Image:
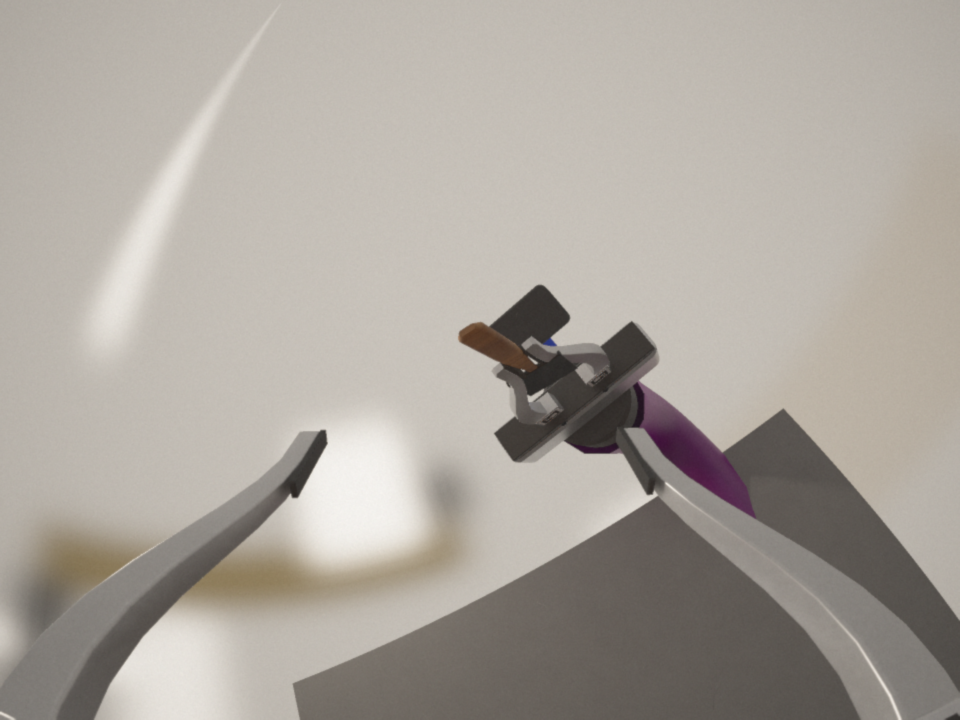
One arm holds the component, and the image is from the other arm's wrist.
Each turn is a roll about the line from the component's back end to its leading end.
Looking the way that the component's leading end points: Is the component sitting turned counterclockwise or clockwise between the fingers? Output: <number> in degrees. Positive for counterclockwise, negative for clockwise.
+8.3

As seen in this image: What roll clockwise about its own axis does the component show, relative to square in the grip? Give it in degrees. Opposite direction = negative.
+8.3

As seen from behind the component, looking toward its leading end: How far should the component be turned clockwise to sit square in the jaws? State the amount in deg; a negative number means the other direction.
+8.3
